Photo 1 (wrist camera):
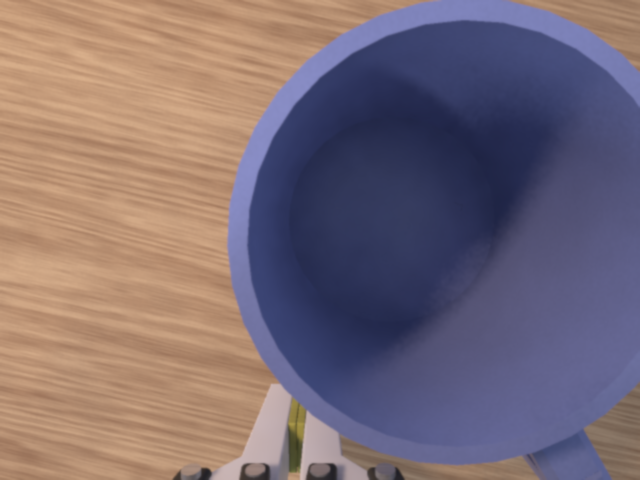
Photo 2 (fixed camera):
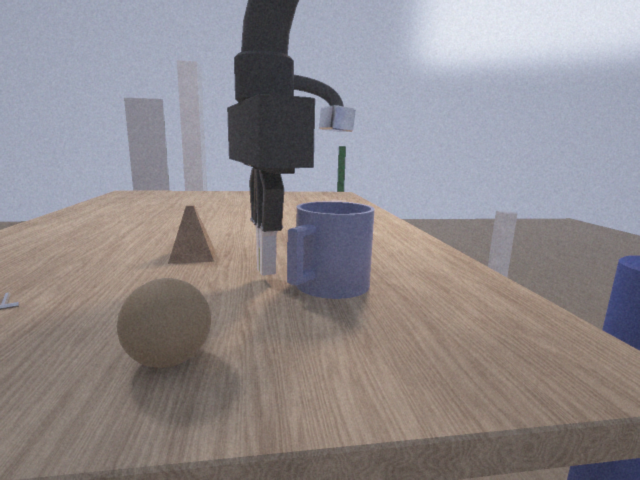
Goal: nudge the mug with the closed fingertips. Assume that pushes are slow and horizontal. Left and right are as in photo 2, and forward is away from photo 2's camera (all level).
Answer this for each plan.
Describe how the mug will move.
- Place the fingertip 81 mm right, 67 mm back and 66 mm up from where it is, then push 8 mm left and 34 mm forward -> It slides along with almost no turn.
